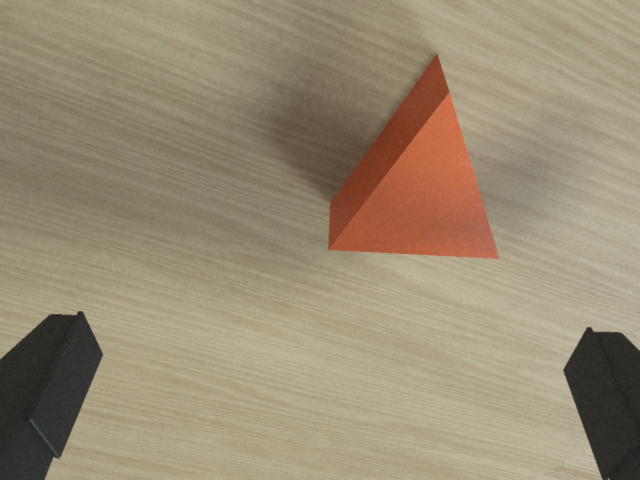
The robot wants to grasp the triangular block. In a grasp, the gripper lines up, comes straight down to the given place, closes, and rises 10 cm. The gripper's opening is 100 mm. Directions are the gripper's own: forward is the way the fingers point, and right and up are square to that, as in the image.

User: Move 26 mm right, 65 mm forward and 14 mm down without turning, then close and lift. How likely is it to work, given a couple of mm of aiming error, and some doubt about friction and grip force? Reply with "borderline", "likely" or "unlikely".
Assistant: likely

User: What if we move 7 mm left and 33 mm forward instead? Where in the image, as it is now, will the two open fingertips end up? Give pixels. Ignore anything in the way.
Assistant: (112, 229) and (502, 240)

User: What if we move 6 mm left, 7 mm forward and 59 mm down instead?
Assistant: (142, 434) and (479, 447)
